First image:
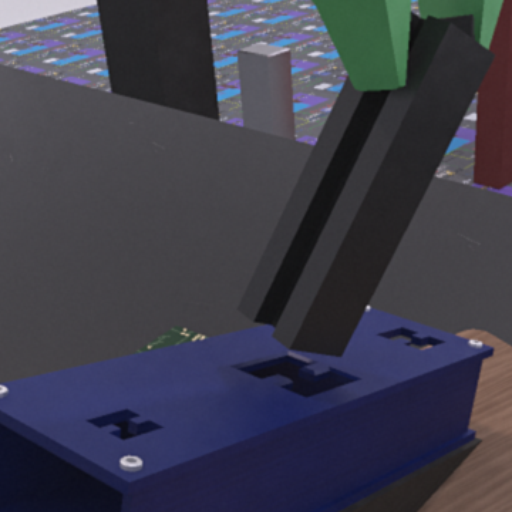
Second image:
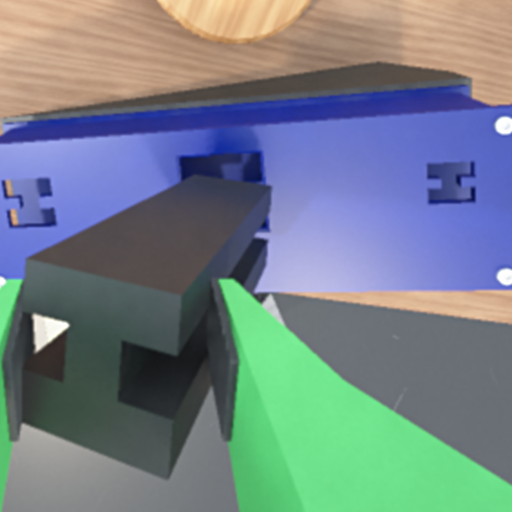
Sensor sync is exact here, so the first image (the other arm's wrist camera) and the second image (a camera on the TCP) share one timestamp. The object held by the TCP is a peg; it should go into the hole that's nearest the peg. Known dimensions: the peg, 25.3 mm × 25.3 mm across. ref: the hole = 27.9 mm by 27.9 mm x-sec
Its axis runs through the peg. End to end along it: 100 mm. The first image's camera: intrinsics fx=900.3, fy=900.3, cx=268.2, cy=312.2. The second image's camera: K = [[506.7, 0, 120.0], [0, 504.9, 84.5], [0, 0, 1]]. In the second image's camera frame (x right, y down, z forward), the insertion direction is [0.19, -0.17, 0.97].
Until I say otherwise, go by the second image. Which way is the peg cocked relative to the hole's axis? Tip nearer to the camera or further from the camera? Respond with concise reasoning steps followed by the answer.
Tip at (229, 218)
50 mm back along its center line: (186, 262)
If it were straight, that would be at (233, 310)
The difference has a component of 40.5 px nearer to the camera
At about 3.93 px/mm, that's 40.5 / 3.93 = 10.3 mm
Its back end leans asin(10.3 / 50) = 12° that way, so its tip points further from the camera
Final answer: Further
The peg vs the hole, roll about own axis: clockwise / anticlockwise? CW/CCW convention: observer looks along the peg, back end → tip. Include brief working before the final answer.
Across its tip, its midline runs from (191, 212) to (269, 225)
Matched to the hole, that would run from (191, 217) to (269, 219)
So it's rolled about 8° clockwise
Final answer: Clockwise
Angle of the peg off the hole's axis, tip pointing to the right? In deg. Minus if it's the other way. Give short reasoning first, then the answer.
Tip at (229, 218)
50 mm back along its center line: (186, 262)
If it were straight, that would be at (233, 310)
The difference has a component of 45.6 px to the left
At about 4.35 px/mm, that's 45.6 / 4.35 = 10.5 mm
Its back end leans asin(10.5 / 50) = 12° that way, so its tip points to the right
Final answer: 12
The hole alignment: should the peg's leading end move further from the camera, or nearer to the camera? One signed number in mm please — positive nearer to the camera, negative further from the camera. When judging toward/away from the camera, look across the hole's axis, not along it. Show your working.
The second image: tip at (229, 218), hole at (222, 194)
The first image: tip at (289, 333), hole at (296, 372)
Let g be the gap along the axis, d the offset away from the second image's camera, and s the offset to the right in the second image
s ≈ 2.0 mm
In the second image it looks 7.8 mm out along the axis: 0.37 g + 0.93 d - 0.01 s = 7.8
In the first image it looks 11.5 mm out along the axis: 0.95 g + 0.2 d - 0.26 s = 11.5
Solving: g = 11.9 mm, d = 3.7 mm
Final answer: 3.7
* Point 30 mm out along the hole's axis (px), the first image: (311, 279)
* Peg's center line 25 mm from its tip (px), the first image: (324, 261)
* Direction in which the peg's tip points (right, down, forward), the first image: [-0.42, 0.88, 0.23]
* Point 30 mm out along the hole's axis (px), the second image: (223, 233)
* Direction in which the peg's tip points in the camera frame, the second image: [0.40, 0.03, 0.92]
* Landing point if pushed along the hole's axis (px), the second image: (228, 203)
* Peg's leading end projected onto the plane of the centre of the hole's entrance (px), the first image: (283, 369)
